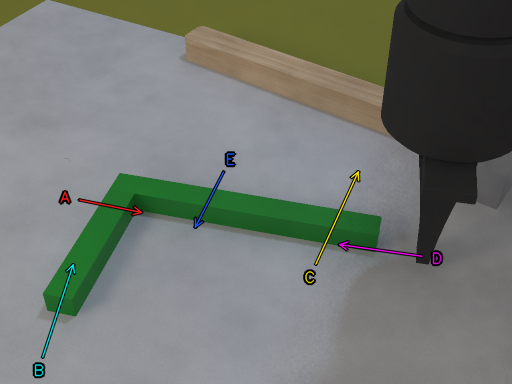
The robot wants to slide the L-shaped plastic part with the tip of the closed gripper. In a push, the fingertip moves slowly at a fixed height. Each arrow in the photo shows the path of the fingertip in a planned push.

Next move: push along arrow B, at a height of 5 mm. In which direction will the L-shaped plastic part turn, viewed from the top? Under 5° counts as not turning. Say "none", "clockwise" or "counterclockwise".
clockwise
